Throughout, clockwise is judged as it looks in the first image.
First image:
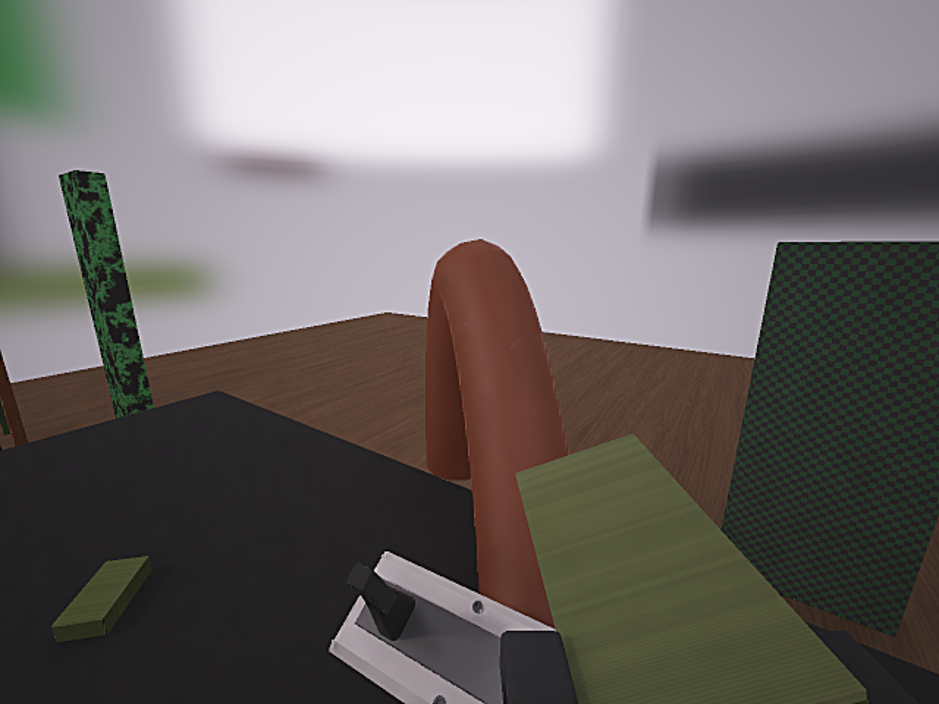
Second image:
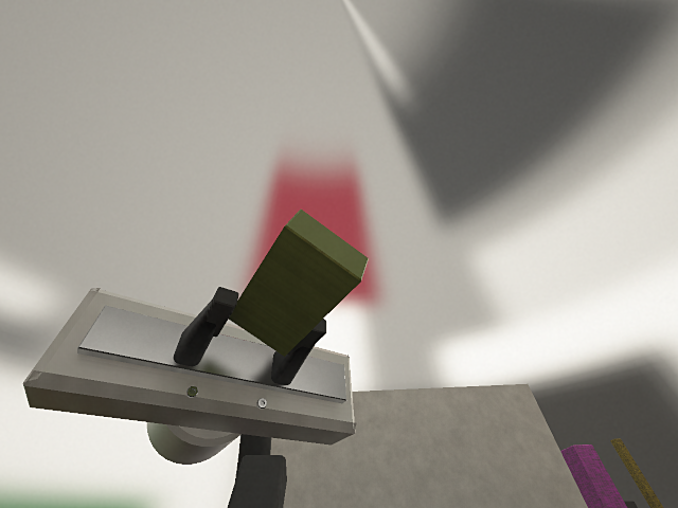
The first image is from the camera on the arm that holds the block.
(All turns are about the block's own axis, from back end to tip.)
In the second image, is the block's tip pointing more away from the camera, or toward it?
Toward
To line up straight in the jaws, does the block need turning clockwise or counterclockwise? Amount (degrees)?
21 degrees clockwise
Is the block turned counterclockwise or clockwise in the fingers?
Counterclockwise
